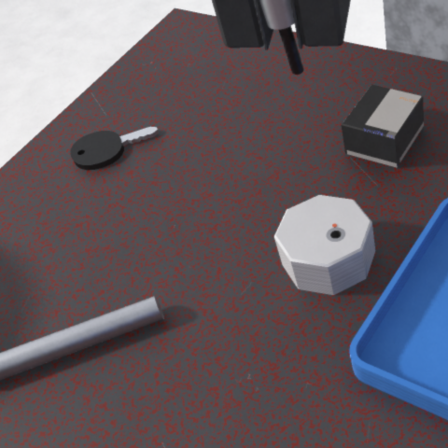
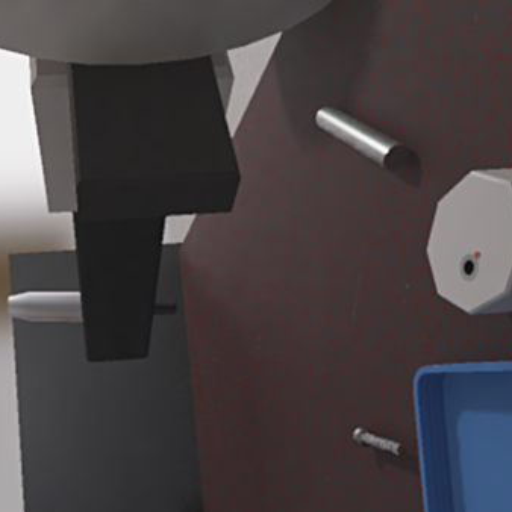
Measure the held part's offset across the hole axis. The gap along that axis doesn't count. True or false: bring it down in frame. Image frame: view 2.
False
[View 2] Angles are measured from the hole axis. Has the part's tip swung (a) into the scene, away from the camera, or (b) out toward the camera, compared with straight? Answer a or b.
b
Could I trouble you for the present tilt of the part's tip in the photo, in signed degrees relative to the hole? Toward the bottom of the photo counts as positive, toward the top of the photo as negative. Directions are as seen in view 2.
+5°
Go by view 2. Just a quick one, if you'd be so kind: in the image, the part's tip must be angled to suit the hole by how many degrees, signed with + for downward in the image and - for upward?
-5°
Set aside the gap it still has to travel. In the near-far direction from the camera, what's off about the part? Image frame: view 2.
It's too far from the camera.
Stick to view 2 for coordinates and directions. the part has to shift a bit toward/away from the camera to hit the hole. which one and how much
toward, 9 mm
